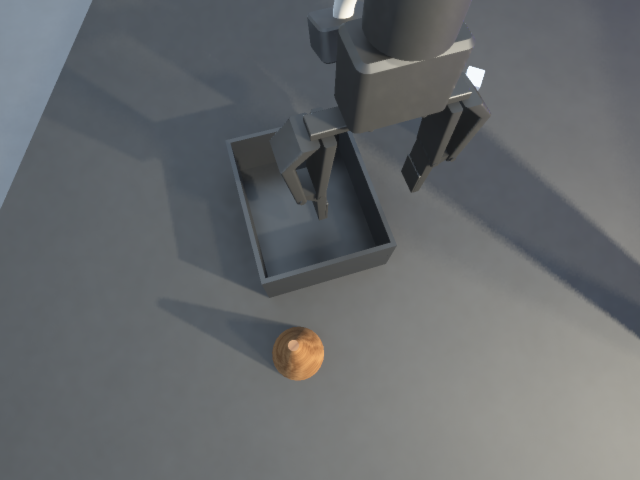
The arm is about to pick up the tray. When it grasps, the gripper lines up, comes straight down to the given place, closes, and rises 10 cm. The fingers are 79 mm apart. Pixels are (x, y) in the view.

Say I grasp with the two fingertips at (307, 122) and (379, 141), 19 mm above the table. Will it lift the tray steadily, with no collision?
No.
